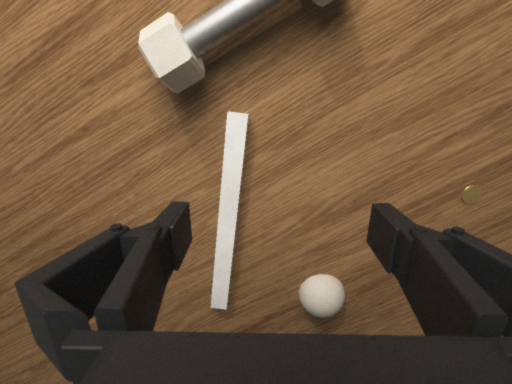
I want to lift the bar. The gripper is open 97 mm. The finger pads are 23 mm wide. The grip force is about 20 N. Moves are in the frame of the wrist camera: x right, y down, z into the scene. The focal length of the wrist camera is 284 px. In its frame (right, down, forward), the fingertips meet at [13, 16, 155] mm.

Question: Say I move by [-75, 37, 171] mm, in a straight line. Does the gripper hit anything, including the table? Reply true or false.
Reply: true
